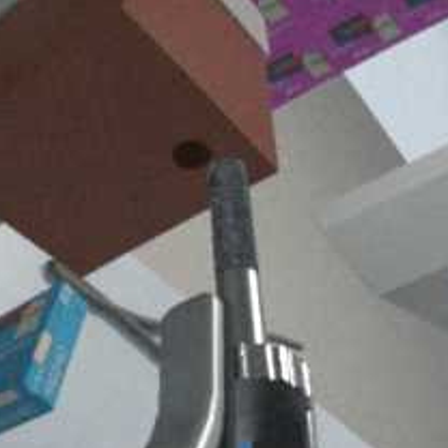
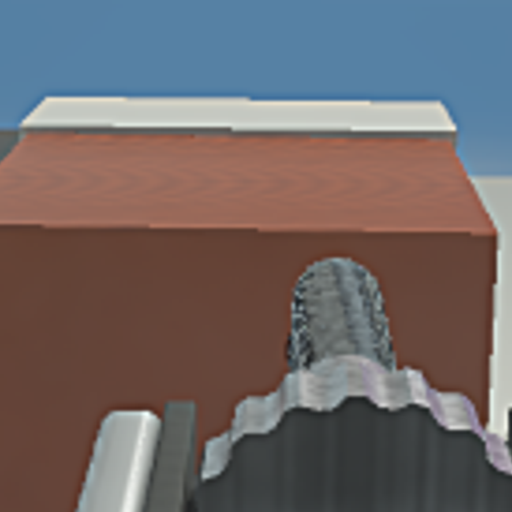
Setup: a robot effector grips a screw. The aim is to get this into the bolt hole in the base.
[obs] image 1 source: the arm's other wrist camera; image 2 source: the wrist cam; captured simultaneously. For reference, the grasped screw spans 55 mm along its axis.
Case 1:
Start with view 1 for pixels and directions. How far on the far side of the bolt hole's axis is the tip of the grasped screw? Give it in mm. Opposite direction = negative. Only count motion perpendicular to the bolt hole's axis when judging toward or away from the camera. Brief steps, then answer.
View 1: tip at [227, 172], bolt hole at [191, 155]
View 2: tip at [336, 300], bolt hole at [329, 351]
Let g be the gap along the axis, d the offset away from view 1's camera, and s the offset to the right in view 1
s ≈ 7.2 mm
In view 1 it looks 3.5 mm out along the axis: 0.65 g + 0.76 d - 0.03 s = 3.5
In view 2 it looks 1.0 mm across the axis (right is positive): 0.76 d + 0.65 s = 1.0
Solving: g = 11.4 mm, d = -4.8 mm
=> -4.8
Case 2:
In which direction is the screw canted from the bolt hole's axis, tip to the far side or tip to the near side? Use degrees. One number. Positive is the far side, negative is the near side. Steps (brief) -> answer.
If it were straight, the screw would be seen about 42° from end-on
It's seen about 41° from end-on
Its tail end leans 42 - 41 = 1° to the near side, so its tip points to the far side
=> 1
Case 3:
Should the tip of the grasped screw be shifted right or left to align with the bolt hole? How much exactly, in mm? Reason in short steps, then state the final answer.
Tip at [227, 172], bolt hole at [191, 155]
Gap along the axis ≈ 11.3 mm
Pushed straight in, it lands at [225, 136]
Its miss has a component of 34.1 px right
Scale that way ≈ 4.74 px/mm
Offset = 34.1 / 4.74 = 7.2 mm
=> Left, 7.2 mm
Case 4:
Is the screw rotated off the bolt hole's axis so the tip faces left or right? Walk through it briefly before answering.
Tip at [227, 172]
50 mm back along its center line: [247, 383]
If it were straight, that would be at [238, 388]
The difference has a component of 8.6 px right
At about 6.4 px/mm, that's 8.6 / 6.4 = 1.3 mm
Its tail end leans asin(1.3 / 50) = 1° that way, so its tip points left
=> Left
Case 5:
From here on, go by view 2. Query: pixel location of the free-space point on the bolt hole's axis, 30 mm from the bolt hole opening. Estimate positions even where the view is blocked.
[338, 478]
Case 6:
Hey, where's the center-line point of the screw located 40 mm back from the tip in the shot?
[350, 465]
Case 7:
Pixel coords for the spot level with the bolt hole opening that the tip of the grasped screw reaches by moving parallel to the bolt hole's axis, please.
[333, 265]
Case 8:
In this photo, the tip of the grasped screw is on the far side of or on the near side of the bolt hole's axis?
Near side
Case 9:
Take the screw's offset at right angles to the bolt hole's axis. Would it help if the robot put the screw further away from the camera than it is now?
Yes
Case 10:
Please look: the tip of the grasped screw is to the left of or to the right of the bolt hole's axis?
Right
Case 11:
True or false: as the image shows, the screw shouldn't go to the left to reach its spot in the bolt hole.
False
